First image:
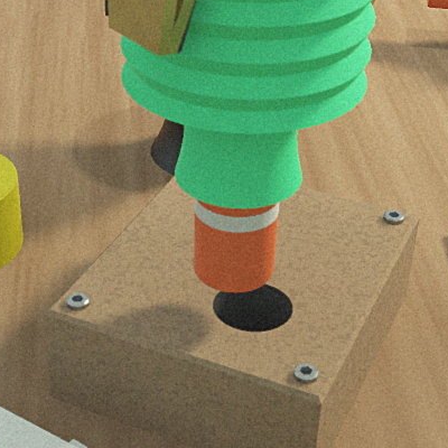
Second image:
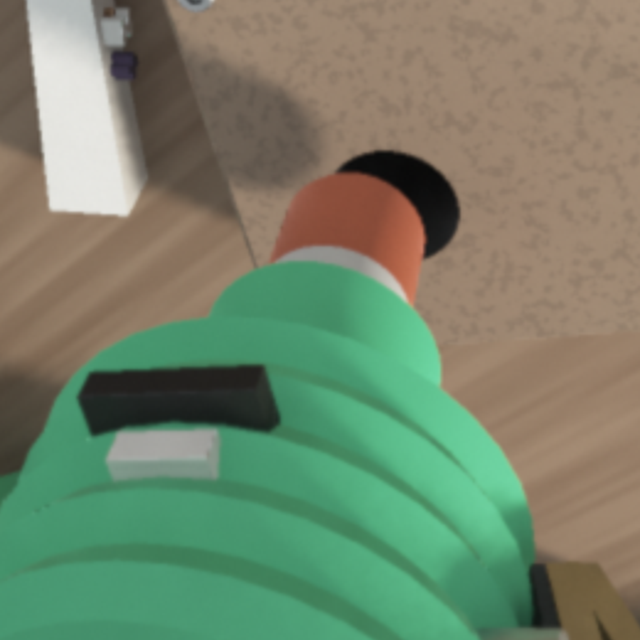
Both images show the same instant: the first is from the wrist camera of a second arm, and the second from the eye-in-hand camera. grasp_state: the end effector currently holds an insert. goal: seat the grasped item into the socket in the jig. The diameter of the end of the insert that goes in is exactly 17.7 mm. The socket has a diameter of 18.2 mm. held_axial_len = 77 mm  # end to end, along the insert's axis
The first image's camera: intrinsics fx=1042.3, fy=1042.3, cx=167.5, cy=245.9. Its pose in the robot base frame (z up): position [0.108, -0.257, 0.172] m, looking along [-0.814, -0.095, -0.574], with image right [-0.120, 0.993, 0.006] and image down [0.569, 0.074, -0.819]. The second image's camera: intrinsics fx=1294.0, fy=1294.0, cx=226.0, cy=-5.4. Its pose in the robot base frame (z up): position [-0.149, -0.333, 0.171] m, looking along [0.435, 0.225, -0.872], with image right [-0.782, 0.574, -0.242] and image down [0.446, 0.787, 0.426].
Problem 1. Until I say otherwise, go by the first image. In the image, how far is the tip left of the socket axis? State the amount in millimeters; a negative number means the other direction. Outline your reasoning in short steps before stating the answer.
Tip at (233, 269), socket at (252, 306)
Gap along the axis ≈ 10.5 mm
Pushed straight in, it lands at (231, 306)
Its miss has a component of 21.4 px left
Scale that way ≈ 4.44 px/mm
Offset = 21.4 / 4.44 = 4.8 mm
So: 4.8
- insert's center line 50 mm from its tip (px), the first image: (244, 59)
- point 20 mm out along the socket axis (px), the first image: (257, 233)
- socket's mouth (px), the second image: (391, 208)
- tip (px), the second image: (354, 229)
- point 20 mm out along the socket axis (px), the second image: (369, 302)
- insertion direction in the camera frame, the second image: [0.24, -0.43, 0.87]
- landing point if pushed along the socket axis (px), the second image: (367, 183)
